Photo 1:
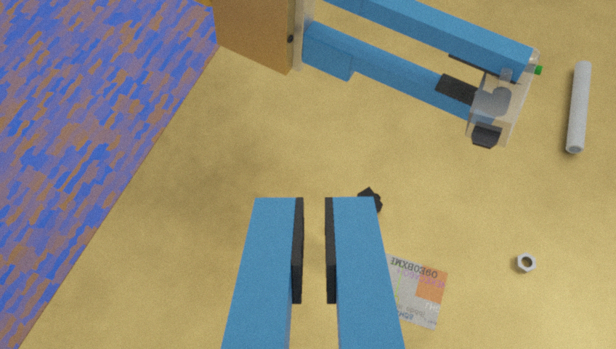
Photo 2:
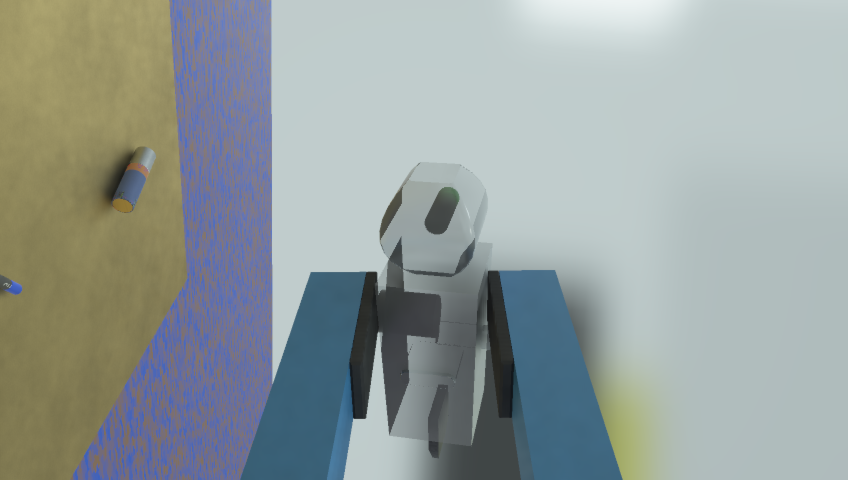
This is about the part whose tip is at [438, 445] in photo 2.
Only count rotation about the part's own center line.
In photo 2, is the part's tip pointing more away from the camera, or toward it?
Away
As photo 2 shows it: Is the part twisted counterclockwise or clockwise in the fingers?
Clockwise
